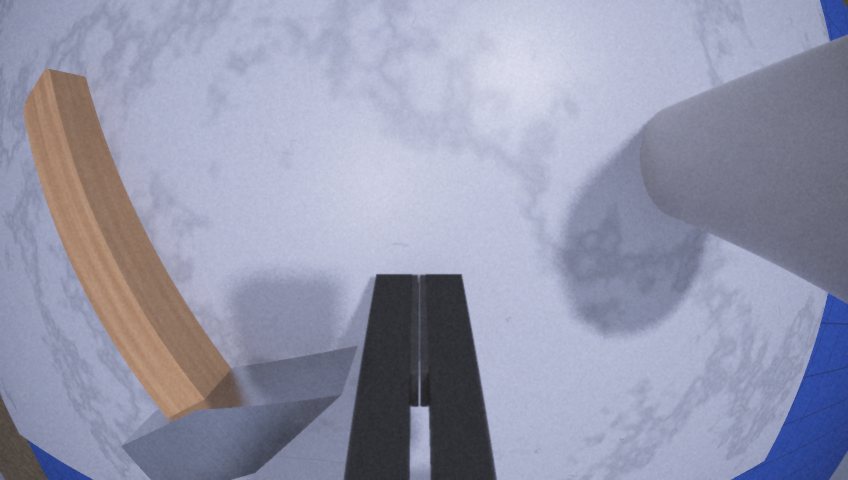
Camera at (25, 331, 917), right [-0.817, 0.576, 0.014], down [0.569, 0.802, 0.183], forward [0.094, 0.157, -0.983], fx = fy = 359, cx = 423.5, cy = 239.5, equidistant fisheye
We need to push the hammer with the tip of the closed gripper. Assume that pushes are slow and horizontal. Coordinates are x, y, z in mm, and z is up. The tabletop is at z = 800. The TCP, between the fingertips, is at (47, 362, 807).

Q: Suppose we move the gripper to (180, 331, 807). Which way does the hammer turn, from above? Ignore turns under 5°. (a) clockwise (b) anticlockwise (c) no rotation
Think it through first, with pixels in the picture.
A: The push goes from (419, 291) to (148, 385).
In the picture, it goes mostly left.
The center of mass is at (202, 416). Projected to the push's height, it's at (211, 405).
The push's line passes above the center of mass.
Pushing left, above the center of mass, turns it counterclockwise.
Answer: b
